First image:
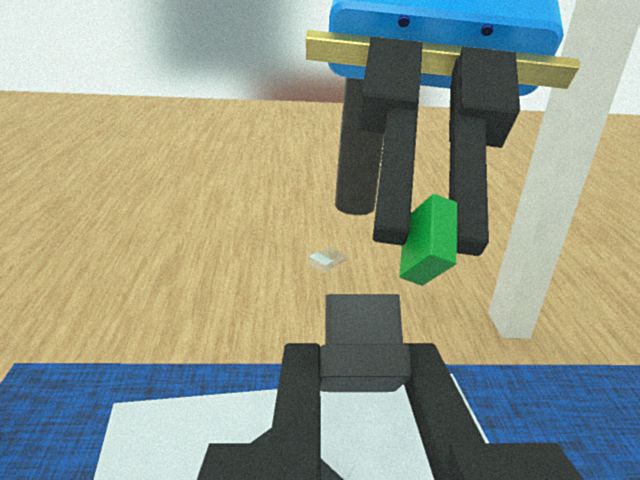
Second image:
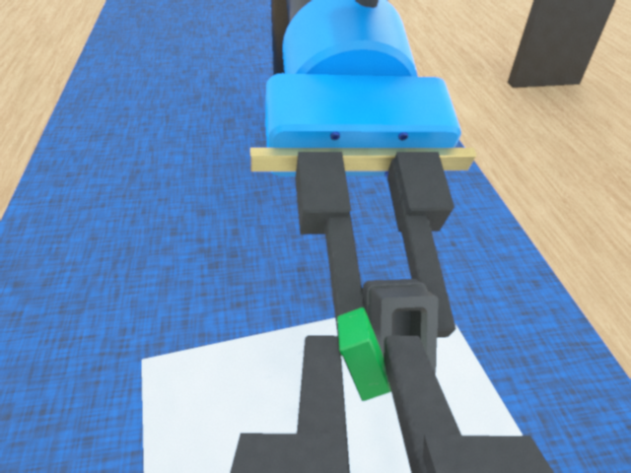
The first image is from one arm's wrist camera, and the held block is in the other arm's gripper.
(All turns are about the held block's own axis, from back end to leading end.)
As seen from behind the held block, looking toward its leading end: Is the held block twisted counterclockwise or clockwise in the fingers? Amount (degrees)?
counterclockwise, 22°

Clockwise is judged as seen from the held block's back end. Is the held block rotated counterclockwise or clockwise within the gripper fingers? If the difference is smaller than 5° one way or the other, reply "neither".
counterclockwise
